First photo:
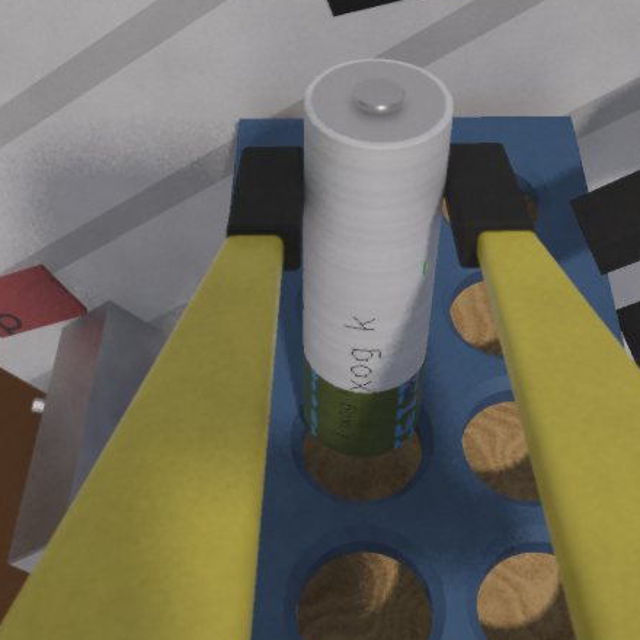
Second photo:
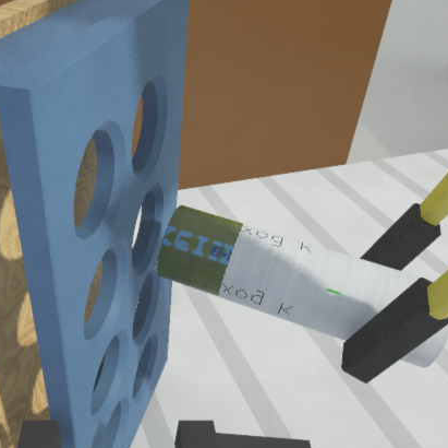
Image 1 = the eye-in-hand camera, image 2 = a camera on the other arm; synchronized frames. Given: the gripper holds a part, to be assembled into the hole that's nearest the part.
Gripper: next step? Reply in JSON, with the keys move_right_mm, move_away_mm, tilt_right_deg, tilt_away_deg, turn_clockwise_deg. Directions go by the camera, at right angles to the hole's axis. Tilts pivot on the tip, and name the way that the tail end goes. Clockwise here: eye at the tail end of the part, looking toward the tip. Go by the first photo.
{"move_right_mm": 0.2, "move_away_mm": -2.3, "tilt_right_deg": -2, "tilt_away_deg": -6, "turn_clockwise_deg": 0}
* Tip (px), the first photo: (361, 408)
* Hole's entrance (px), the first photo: (362, 437)
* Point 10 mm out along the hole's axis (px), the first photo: (362, 408)
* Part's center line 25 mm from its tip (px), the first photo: (366, 315)
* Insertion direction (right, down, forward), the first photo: [0.02, 0.72, 0.69]
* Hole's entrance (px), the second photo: (148, 229)
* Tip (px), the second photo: (169, 240)
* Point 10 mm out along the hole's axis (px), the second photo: (182, 236)
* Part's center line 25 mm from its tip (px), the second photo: (256, 268)
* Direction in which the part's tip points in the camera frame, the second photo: [-0.91, -0.31, 0.27]
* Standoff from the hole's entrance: 6.1 mm
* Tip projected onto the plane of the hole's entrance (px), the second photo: (148, 235)
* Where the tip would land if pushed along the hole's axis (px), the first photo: (361, 426)

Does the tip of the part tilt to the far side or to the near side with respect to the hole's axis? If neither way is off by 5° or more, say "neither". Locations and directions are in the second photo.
neither

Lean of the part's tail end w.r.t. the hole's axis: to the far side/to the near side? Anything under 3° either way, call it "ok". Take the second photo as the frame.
ok

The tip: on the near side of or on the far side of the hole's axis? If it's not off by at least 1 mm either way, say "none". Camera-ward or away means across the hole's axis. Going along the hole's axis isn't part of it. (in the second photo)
Far side
